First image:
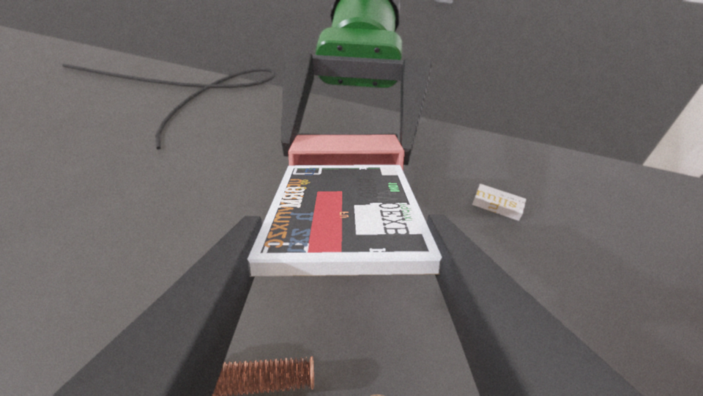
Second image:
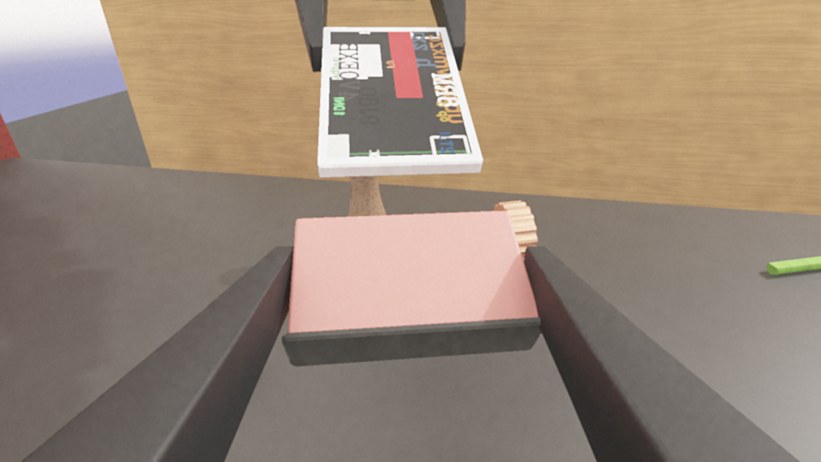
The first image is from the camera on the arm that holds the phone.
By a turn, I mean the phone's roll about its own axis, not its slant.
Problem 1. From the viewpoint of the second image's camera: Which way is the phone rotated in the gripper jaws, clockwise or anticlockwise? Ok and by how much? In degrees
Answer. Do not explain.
0°
